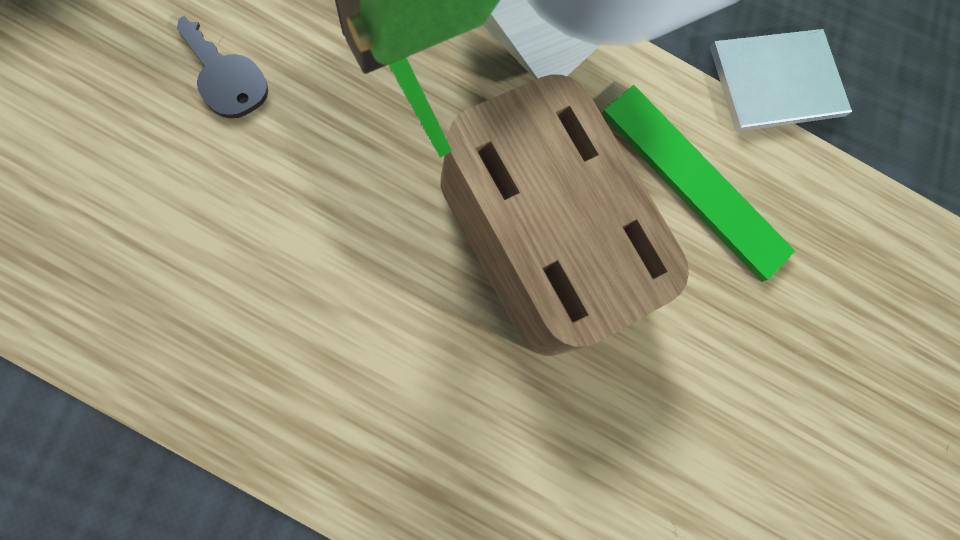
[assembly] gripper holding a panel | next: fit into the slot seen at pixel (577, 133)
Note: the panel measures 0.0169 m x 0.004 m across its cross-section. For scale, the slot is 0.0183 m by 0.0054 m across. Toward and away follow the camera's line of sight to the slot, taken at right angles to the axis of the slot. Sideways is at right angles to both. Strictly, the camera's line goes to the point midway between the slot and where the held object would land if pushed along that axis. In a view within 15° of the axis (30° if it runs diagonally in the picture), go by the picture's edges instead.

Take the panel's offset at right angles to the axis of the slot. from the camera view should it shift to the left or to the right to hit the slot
to the right
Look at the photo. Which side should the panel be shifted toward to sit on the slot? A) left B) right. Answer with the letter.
B
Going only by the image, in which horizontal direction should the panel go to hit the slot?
Rightward
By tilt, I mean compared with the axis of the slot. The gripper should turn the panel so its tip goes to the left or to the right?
So the tip goes to the left.
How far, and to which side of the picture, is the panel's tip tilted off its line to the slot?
18° to the right
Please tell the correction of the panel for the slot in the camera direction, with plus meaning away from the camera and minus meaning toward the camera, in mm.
+20 mm
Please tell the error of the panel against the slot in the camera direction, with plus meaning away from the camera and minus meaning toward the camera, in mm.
-20 mm
